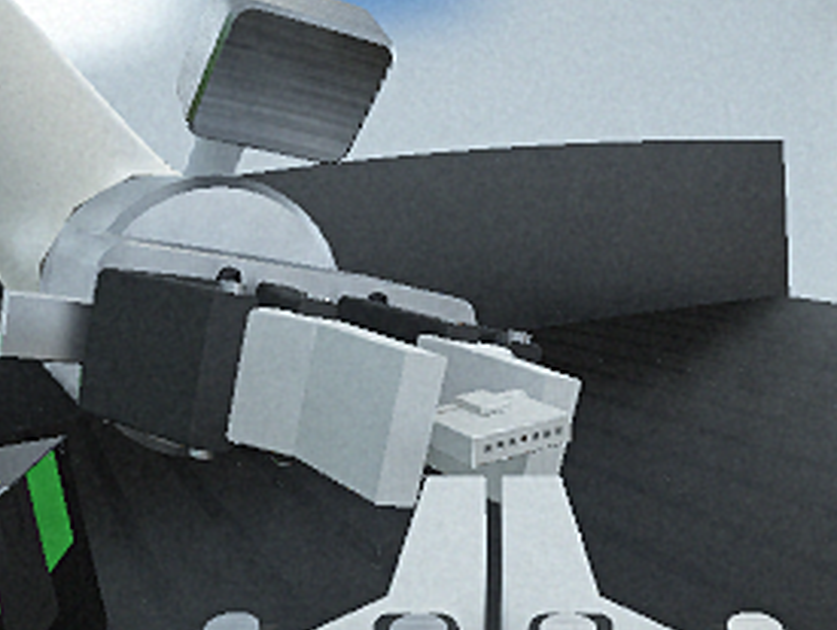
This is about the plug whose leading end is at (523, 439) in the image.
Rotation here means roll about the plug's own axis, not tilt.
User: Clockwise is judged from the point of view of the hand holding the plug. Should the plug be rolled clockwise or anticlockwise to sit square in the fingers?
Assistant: Anticlockwise
